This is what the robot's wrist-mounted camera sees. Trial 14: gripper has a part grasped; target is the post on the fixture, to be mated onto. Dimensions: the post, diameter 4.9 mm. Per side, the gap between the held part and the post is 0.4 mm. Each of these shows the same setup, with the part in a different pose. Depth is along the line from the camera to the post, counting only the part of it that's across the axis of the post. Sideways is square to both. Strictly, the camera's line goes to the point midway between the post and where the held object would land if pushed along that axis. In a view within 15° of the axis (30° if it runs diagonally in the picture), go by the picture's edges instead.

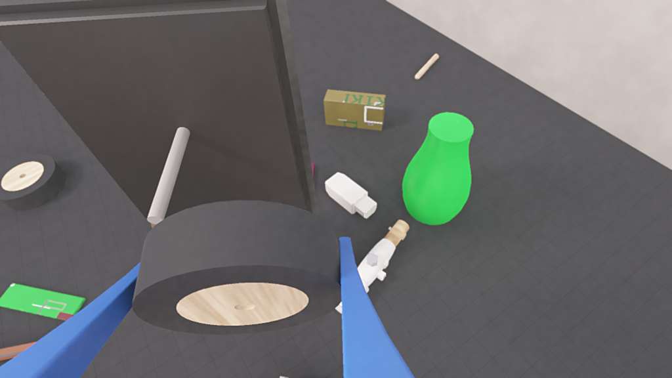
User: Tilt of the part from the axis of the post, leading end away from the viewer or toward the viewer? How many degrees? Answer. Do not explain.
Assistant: toward, 1°
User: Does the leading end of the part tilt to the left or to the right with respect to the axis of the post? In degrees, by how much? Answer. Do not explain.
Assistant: left, 6°
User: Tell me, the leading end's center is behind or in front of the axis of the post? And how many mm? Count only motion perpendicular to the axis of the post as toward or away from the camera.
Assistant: in front, 18 mm
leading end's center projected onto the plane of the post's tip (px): (251, 206)

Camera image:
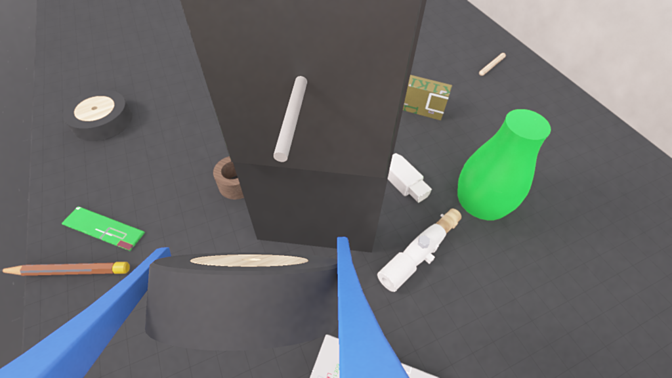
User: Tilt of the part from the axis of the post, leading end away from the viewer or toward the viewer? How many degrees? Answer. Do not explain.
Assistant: toward, 29°
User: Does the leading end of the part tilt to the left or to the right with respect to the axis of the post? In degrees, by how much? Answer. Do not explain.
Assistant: left, 13°
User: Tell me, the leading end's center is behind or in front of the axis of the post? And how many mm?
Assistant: behind, 4 mm
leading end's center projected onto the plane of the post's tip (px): (278, 163)

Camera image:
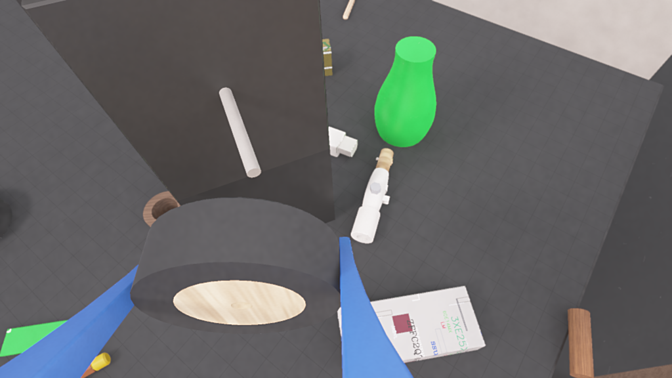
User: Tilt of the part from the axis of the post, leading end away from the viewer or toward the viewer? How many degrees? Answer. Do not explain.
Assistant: away, 4°
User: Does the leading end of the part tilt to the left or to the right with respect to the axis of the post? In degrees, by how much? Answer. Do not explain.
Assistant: right, 20°
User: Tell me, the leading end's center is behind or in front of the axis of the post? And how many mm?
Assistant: in front, 3 mm
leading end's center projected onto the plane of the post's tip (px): (226, 175)

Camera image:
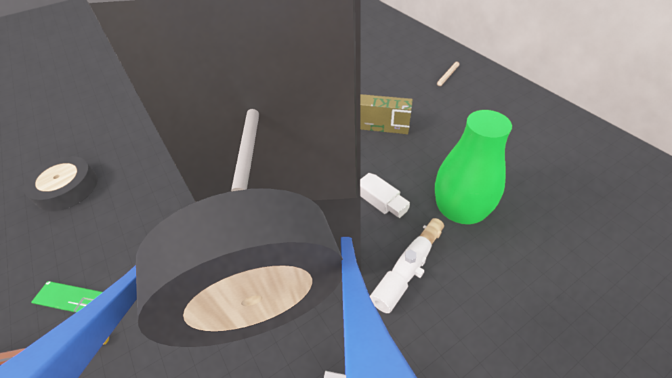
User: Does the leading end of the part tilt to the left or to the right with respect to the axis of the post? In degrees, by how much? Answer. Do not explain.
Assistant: left, 19°
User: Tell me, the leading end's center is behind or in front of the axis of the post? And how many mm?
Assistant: in front, 2 mm
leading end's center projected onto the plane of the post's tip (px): (248, 190)

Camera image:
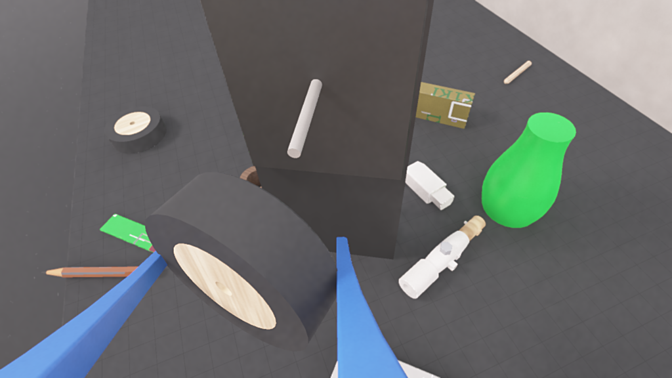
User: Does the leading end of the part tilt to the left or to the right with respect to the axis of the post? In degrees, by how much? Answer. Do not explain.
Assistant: right, 21°
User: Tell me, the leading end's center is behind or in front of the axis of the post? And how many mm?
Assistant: in front, 1 mm
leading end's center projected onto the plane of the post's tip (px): (293, 150)

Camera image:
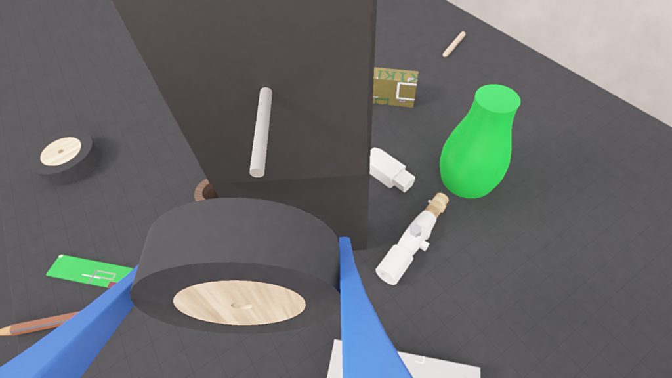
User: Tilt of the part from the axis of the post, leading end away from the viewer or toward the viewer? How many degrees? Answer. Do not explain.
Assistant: 0°
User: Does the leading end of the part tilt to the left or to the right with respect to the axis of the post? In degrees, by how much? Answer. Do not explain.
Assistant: 0°
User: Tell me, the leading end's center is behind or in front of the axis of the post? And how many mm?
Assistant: 0 mm
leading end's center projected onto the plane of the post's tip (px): (257, 172)

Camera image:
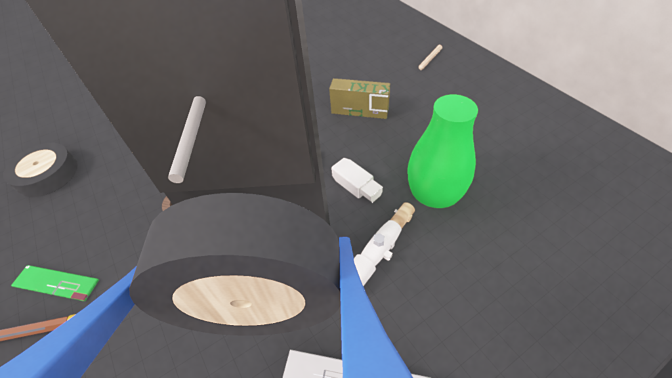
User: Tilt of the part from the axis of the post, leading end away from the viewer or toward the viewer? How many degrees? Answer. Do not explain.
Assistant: 0°
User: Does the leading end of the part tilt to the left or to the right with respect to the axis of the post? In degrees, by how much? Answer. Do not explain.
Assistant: 0°
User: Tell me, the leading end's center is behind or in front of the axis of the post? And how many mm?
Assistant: in front, 12 mm
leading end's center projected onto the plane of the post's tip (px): (257, 172)

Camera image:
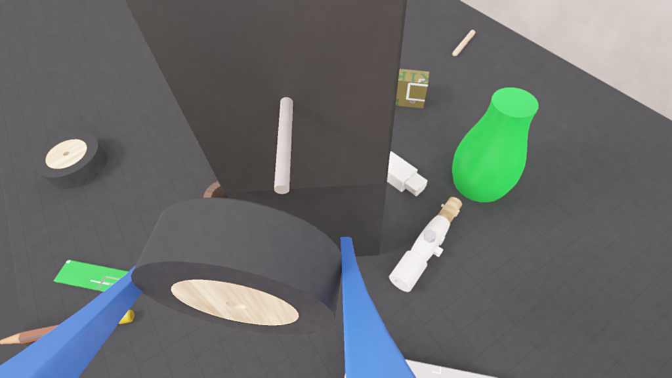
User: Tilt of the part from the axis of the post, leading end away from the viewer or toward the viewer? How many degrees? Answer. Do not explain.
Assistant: toward, 2°
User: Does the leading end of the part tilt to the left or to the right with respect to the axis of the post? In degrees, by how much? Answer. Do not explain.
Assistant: right, 10°
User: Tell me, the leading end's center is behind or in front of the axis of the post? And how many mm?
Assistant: behind, 2 mm
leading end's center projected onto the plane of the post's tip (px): (259, 190)
